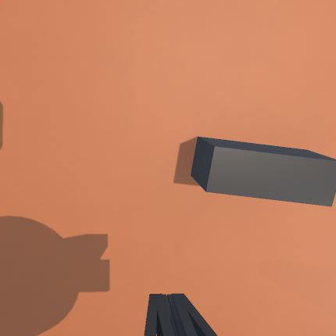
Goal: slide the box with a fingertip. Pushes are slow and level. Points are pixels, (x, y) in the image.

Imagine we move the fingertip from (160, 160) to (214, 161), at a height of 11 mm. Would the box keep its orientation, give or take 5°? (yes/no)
yes
